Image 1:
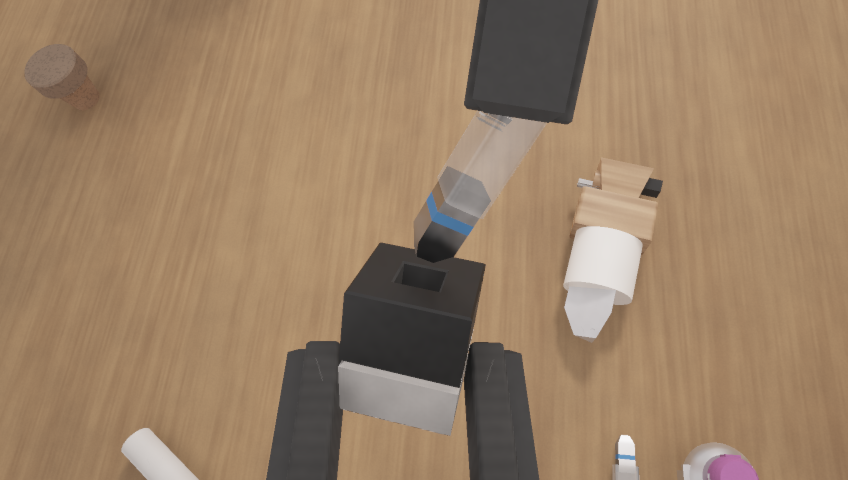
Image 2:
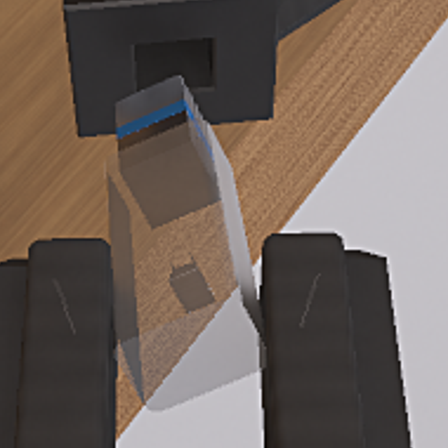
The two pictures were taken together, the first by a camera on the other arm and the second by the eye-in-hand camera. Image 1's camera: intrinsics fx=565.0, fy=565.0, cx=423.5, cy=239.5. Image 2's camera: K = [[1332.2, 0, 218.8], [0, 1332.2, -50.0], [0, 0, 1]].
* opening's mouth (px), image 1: (421, 275)
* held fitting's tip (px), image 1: (423, 254)
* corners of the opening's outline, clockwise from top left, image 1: (404, 261), (446, 270), (439, 291), (393, 281)
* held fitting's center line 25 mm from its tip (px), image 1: (497, 137)
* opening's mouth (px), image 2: (174, 68)
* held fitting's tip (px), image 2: (160, 98)
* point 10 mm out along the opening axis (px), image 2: (184, 146)
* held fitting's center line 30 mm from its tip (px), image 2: (183, 282)
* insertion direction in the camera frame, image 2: [-0.12, -0.71, 0.69]
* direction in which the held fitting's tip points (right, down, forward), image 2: [-0.10, -0.40, 0.91]
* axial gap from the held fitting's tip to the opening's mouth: 3.4 mm
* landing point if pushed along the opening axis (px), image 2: (157, 72)
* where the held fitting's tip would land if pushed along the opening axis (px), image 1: (421, 271)
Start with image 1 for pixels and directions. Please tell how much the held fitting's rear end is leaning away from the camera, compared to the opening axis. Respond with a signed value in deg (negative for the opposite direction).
-2
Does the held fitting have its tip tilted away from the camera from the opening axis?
yes
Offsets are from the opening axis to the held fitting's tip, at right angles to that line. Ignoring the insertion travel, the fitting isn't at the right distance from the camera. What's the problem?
It's too far from the camera.
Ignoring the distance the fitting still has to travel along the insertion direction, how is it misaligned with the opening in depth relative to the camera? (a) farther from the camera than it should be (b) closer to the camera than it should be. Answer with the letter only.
a
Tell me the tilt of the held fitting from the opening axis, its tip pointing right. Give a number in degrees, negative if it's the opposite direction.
-22
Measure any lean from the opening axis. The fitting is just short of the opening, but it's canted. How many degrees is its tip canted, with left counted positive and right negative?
+22°
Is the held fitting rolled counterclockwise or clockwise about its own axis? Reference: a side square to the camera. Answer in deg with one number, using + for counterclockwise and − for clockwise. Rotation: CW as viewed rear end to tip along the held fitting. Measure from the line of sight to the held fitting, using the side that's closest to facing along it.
24
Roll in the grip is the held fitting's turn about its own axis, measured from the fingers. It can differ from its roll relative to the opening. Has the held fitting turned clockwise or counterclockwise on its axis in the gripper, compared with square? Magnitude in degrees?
counterclockwise, 23°
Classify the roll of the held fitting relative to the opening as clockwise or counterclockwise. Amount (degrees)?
counterclockwise, 21°
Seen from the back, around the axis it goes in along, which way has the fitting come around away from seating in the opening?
Counterclockwise
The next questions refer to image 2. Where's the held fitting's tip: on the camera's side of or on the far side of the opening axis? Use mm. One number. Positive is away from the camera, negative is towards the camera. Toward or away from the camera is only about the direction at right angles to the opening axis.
0.3
